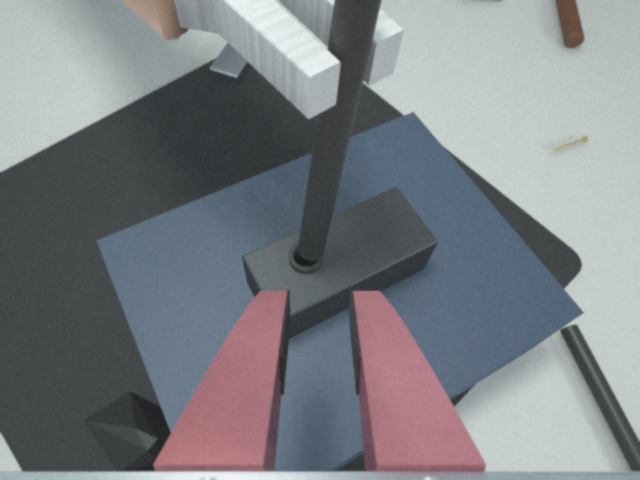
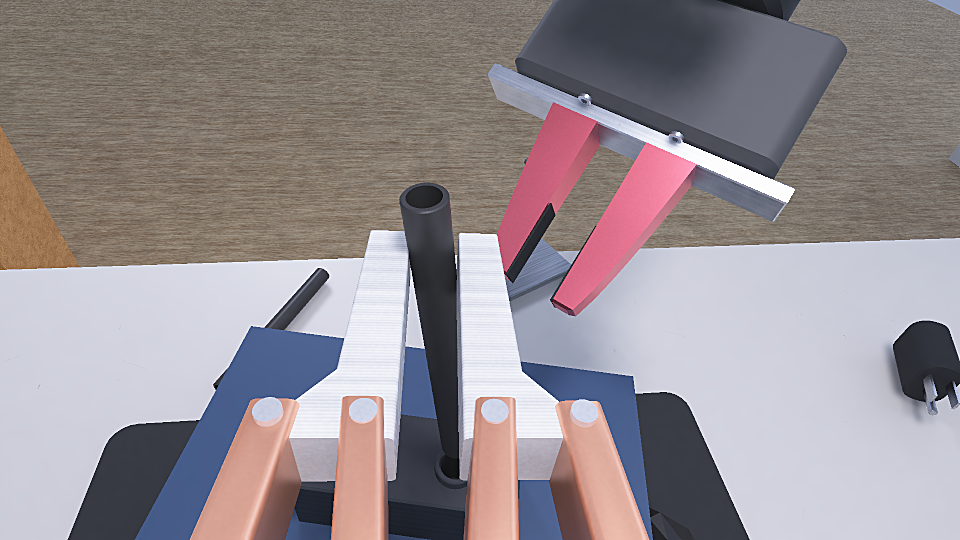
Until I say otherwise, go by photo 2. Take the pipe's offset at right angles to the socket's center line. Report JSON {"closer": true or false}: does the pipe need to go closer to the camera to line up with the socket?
{"closer": true}
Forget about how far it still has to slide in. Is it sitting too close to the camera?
No
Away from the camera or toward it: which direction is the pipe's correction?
Toward the camera.
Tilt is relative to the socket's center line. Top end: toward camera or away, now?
toward
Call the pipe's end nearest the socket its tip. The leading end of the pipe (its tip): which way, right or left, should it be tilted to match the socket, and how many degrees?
Left, 6°
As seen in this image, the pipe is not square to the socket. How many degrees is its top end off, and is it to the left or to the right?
6 degrees, to the left
